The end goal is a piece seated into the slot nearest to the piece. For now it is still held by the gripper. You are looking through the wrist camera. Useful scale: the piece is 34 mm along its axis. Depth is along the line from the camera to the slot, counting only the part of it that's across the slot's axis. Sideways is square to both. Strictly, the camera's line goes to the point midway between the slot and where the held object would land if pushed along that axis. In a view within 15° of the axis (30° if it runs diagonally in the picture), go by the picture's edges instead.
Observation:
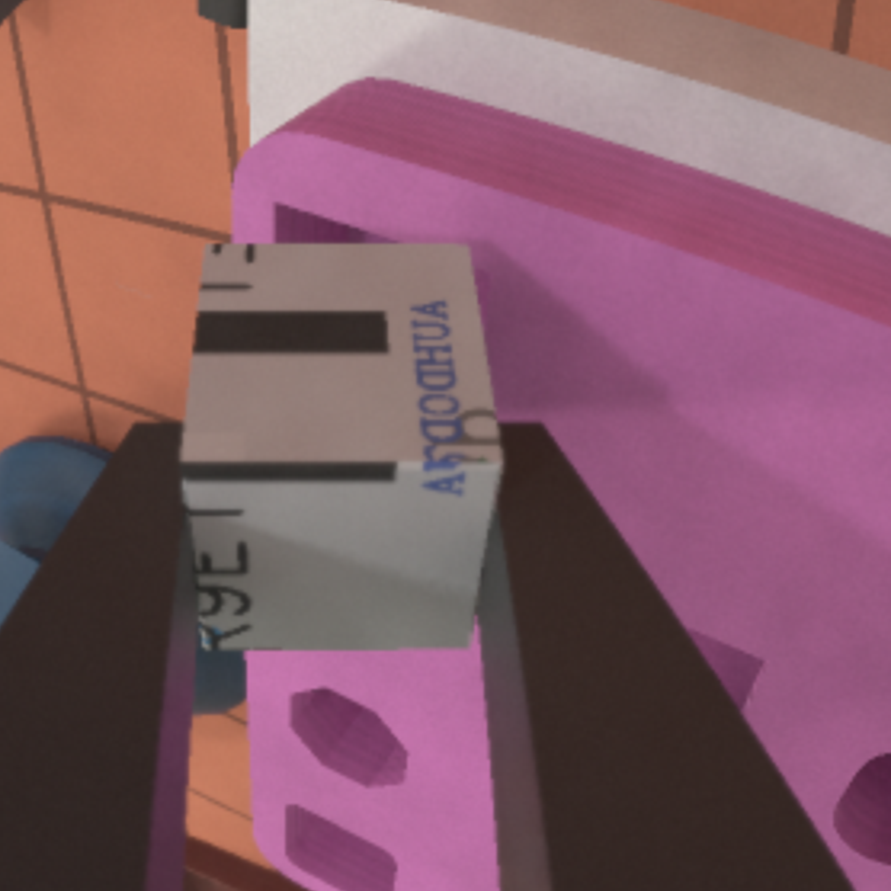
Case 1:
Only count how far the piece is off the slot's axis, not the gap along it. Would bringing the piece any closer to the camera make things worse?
Yes

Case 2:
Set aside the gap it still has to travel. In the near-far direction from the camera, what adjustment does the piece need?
Move it farther from the camera.

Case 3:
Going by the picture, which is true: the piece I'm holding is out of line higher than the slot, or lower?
higher

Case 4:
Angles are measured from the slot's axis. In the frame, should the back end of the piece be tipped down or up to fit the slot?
up

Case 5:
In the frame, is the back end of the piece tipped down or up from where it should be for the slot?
down

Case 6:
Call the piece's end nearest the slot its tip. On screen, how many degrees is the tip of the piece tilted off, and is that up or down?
28.5°, up

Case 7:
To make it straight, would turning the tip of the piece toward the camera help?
Yes

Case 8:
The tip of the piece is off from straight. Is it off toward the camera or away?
away

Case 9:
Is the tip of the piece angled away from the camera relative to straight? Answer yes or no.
yes
